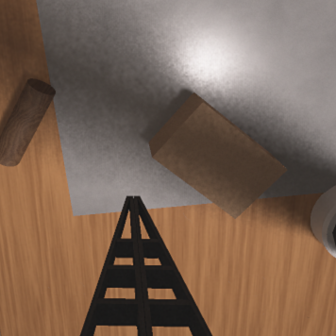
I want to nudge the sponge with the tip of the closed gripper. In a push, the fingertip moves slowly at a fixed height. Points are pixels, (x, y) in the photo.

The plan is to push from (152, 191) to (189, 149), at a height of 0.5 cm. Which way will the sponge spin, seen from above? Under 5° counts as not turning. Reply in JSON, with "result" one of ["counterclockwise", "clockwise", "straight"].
{"result": "clockwise"}
